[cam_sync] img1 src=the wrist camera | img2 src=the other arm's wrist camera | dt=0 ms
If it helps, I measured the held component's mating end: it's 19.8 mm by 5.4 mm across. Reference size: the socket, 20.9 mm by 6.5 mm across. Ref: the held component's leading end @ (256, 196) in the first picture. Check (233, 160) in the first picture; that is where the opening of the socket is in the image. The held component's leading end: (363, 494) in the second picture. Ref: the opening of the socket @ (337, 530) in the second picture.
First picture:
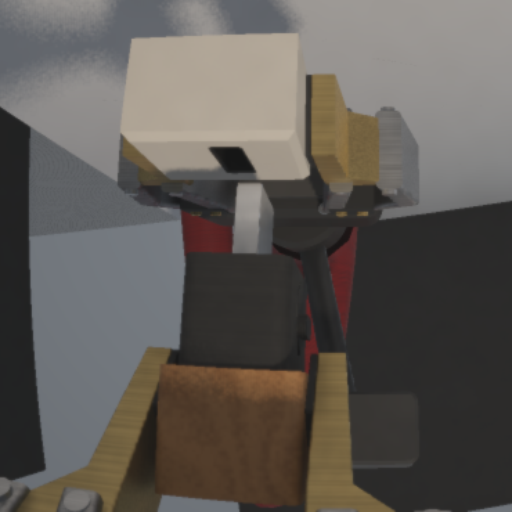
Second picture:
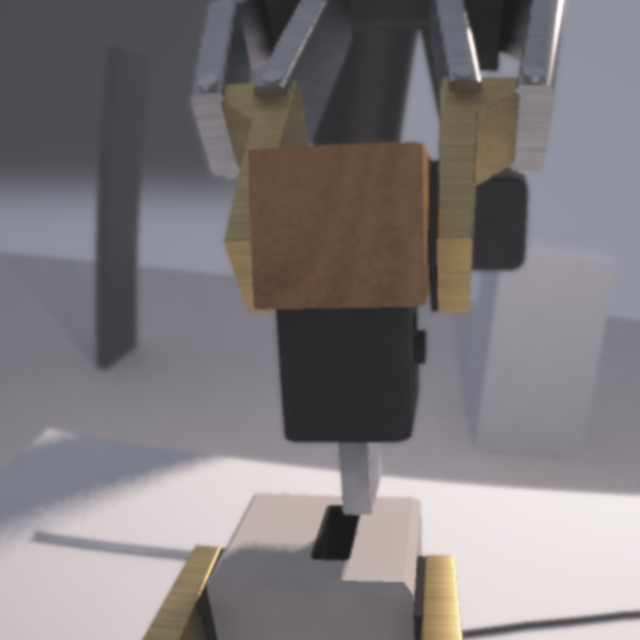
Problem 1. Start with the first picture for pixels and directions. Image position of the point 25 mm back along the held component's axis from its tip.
(250, 304)
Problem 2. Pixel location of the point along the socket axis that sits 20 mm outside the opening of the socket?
(230, 245)
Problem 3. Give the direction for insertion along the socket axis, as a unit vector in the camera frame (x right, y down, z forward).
[-0.01, -0.95, 0.31]
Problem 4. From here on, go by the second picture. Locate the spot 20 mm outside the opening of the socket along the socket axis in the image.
(331, 441)
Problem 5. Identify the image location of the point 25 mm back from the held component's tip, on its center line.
(357, 371)
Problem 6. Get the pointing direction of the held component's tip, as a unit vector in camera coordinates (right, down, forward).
[0.02, 0.99, 0.17]
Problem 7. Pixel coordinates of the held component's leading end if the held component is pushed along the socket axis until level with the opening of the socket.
(366, 531)
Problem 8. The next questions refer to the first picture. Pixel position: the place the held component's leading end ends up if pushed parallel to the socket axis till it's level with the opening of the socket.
(258, 160)
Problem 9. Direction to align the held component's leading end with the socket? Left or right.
left
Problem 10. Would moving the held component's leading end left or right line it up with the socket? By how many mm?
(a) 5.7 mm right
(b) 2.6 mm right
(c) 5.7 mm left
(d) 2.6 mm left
c
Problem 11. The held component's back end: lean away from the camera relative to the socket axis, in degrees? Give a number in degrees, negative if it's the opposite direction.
-4
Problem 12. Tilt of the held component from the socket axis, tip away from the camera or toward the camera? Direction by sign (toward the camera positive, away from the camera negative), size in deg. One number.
-4
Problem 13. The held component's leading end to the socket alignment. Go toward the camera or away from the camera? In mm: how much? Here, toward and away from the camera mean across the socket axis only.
1.2 mm away
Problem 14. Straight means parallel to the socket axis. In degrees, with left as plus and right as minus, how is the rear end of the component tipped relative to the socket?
+2°
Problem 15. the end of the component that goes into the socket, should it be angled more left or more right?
left
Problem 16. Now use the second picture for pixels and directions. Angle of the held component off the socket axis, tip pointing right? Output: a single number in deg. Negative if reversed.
0
